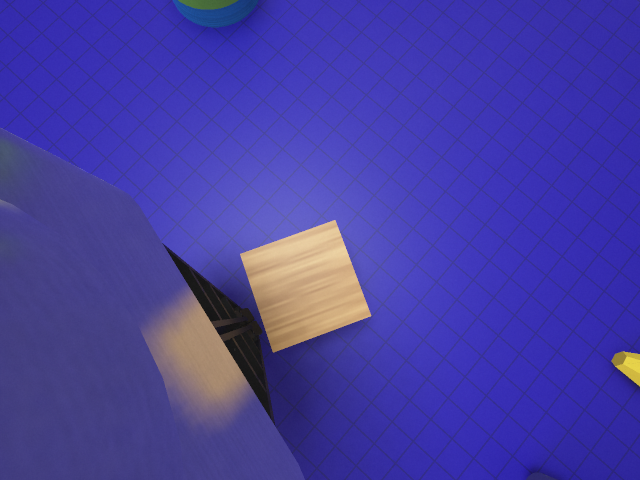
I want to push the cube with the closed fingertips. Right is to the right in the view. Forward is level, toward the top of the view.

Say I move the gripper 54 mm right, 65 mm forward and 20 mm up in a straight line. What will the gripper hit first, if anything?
The cube
